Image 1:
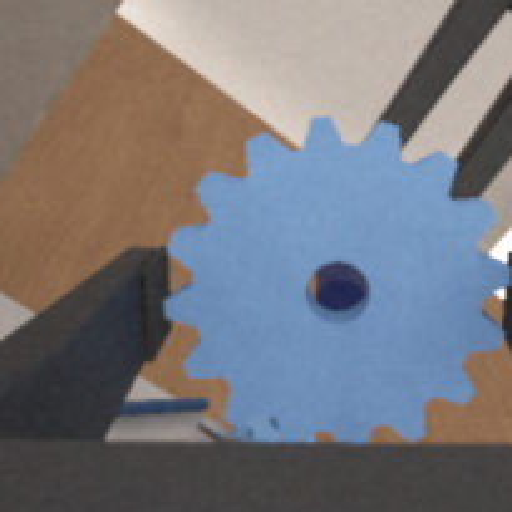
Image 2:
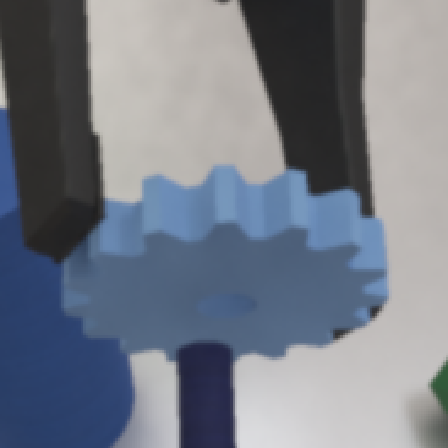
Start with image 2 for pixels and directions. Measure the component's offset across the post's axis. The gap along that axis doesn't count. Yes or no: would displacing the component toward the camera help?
No
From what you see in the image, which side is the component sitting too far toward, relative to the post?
The right
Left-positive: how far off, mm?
-4.2 mm
